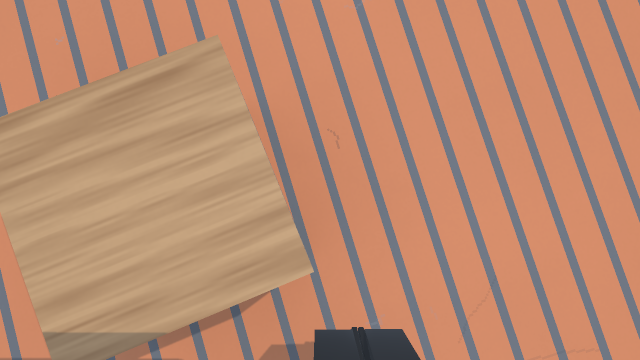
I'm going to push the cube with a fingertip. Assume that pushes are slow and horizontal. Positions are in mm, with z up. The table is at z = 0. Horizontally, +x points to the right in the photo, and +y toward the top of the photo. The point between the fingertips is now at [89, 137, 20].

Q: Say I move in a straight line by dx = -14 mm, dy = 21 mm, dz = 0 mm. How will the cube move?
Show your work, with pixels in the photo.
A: The push goes from [357, 347] to [279, 232].
In the photo, it goes mostly up.
The center of mass is at [173, 207].
The push's line passes right of the center of mass.
Pushing up, right of the center of mass, turns it counterclockwise.
Answer: It slides, and turns counterclockwise by about 15° (seen from above).

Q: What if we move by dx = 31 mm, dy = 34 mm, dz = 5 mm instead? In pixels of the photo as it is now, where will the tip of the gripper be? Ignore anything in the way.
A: [528, 164]

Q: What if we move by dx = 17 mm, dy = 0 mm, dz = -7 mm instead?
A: [437, 337]
